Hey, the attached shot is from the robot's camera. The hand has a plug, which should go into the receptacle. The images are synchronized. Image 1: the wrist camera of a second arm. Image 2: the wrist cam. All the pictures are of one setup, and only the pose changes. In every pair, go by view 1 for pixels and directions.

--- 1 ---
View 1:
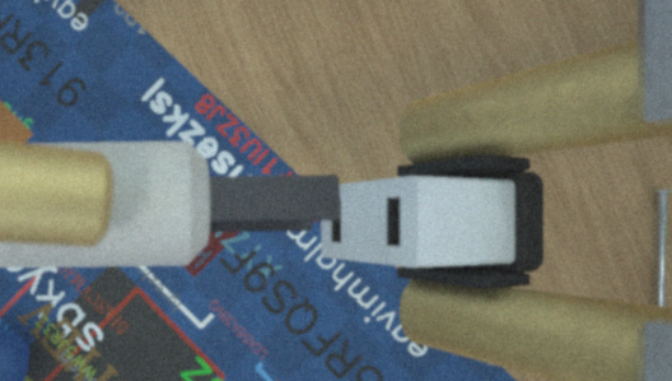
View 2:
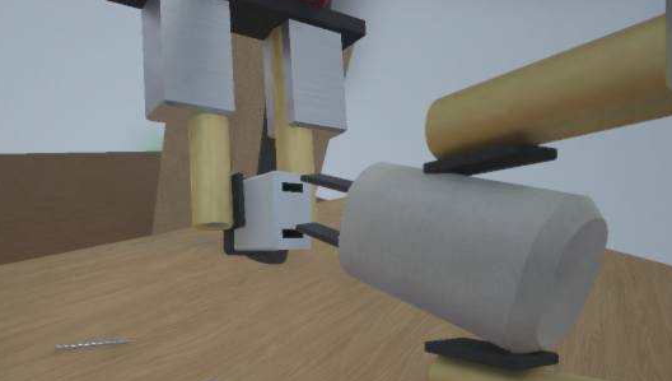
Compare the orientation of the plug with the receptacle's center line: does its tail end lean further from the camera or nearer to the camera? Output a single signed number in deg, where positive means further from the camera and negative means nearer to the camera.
19

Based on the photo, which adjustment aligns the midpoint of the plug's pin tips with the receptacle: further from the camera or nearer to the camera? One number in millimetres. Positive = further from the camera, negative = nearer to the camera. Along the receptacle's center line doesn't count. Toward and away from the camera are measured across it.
1.2

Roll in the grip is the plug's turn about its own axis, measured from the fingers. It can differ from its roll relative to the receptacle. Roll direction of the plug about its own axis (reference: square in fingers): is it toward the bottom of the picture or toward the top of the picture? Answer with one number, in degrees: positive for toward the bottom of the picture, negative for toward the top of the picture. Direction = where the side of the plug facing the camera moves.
-8

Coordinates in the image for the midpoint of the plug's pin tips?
(323, 205)

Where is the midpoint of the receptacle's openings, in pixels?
(362, 221)

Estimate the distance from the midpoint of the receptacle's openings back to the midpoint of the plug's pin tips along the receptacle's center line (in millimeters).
8.6

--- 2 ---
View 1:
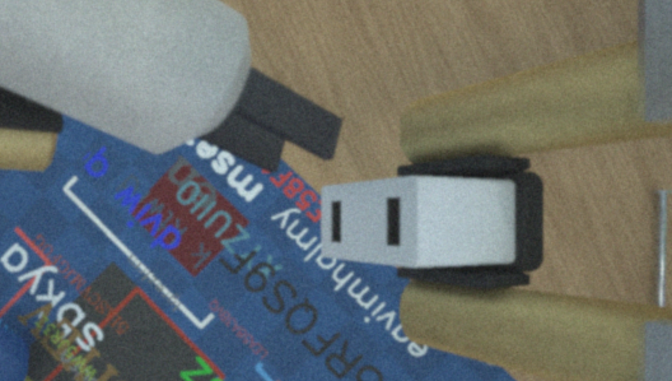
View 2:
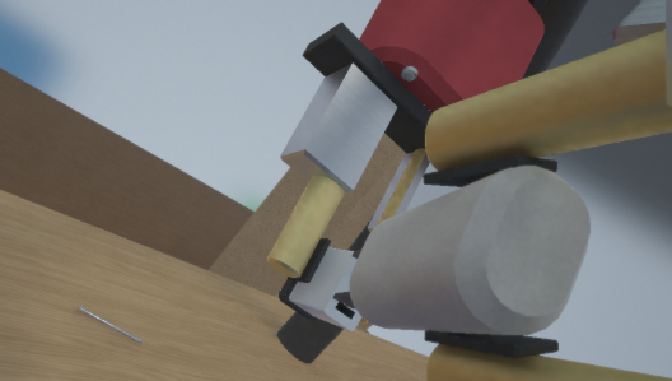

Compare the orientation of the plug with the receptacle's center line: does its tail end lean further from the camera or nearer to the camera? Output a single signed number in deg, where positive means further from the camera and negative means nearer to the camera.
-3

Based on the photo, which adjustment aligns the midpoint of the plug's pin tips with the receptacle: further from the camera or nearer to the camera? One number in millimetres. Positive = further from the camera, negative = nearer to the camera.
-1.6

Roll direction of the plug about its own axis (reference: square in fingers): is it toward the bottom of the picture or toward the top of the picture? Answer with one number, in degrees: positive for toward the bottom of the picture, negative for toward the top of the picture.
28

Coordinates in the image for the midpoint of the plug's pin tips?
(305, 149)

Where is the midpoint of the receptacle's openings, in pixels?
(362, 221)

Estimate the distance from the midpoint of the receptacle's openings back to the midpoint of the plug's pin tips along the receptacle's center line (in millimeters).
10.6

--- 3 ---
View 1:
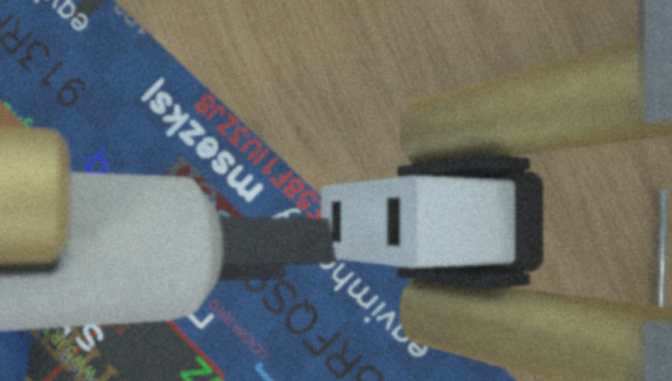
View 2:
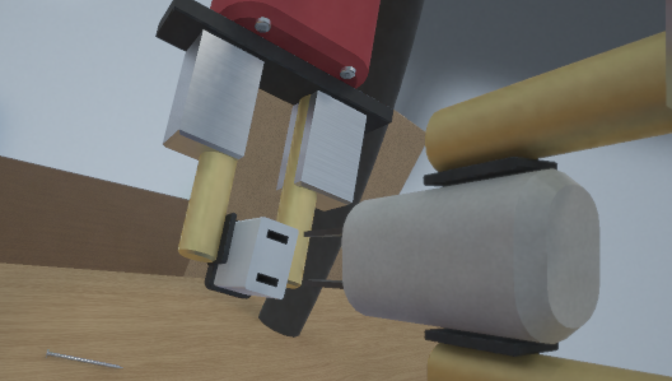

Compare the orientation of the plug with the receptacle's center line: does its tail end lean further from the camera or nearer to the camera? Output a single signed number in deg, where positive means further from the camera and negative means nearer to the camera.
0

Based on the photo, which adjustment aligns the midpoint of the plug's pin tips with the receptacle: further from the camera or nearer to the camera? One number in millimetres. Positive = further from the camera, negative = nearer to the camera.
1.0

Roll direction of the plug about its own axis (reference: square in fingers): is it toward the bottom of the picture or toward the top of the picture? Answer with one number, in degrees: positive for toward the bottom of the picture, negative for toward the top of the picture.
0

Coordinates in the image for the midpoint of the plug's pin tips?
(304, 250)

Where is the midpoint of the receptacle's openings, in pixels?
(362, 221)

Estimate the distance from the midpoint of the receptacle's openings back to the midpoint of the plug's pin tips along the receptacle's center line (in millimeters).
12.0

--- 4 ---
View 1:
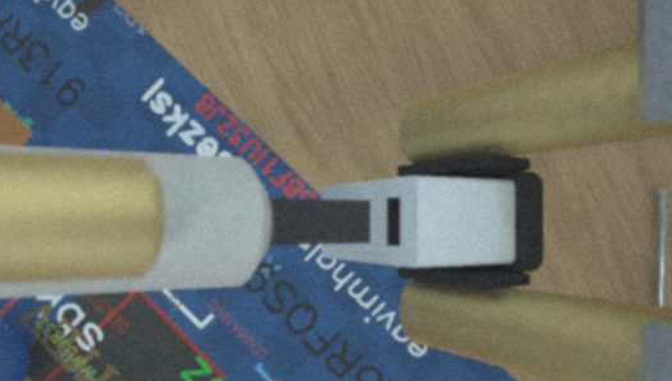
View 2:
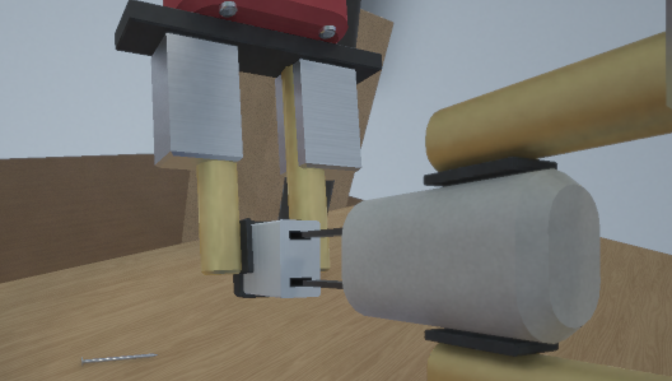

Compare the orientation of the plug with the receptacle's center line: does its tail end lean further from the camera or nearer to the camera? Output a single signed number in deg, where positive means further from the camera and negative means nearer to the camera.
0

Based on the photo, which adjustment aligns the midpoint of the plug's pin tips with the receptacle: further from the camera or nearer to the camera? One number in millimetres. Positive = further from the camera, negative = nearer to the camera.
0.0

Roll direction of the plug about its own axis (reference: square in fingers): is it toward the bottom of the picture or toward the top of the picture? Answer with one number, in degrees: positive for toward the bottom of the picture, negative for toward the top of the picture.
0

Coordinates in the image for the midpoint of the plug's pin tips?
(338, 221)

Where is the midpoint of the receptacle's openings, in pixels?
(362, 221)

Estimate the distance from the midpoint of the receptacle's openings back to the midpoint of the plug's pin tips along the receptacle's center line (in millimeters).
4.7

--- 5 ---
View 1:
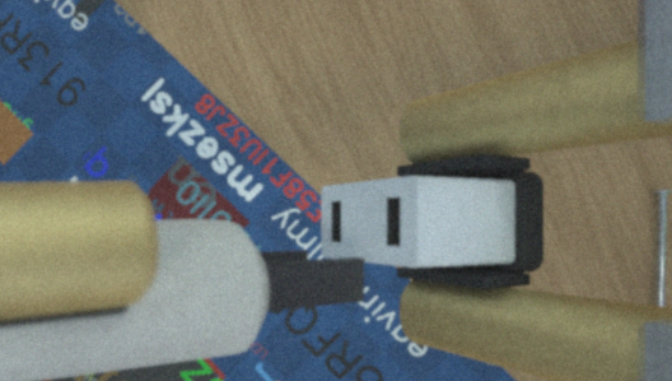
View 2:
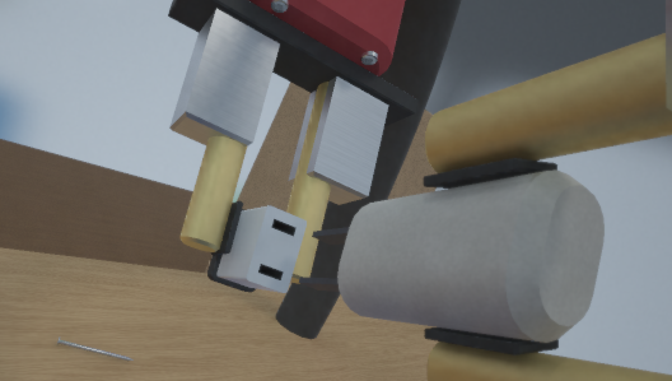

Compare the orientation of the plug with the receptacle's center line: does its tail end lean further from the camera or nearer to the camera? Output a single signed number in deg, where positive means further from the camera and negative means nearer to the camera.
-2

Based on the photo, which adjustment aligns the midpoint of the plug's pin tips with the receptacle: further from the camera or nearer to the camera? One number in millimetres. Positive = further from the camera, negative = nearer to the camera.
-0.9

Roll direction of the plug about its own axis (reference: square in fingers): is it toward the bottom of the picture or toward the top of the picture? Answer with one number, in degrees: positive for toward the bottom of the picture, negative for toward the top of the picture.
20

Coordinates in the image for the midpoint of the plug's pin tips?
(332, 273)

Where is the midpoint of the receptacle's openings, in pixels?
(362, 221)

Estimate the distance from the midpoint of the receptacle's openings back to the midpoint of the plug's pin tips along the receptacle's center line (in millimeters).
5.8
